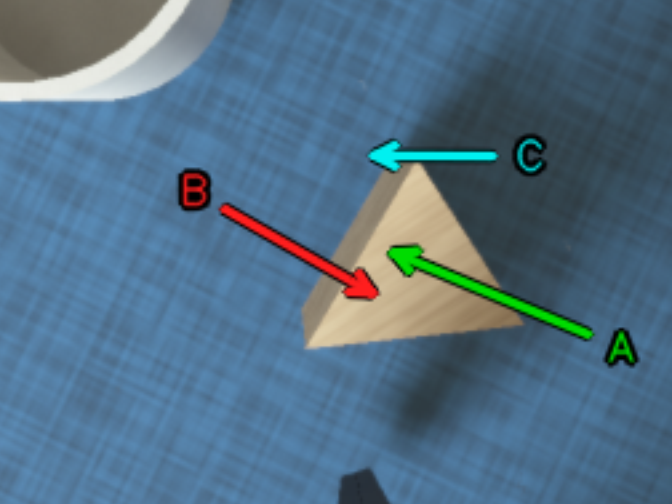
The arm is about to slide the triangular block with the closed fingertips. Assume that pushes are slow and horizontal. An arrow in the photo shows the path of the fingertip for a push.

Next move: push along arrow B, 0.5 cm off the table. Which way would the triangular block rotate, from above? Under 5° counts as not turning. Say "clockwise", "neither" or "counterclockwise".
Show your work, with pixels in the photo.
The push goes from [224, 209] to [372, 292].
In the photo, it goes mostly right.
The center of mass is at [403, 262]. Projected to the push's height, it's at [396, 252].
The push's line passes below the center of mass.
Pushing right, below the center of mass, turns it counterclockwise.
Answer: counterclockwise
